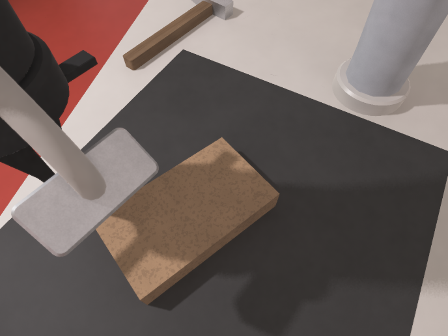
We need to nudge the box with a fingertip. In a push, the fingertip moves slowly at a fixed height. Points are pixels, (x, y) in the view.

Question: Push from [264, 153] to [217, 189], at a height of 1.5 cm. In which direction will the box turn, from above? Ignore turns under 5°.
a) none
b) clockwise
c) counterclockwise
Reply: a
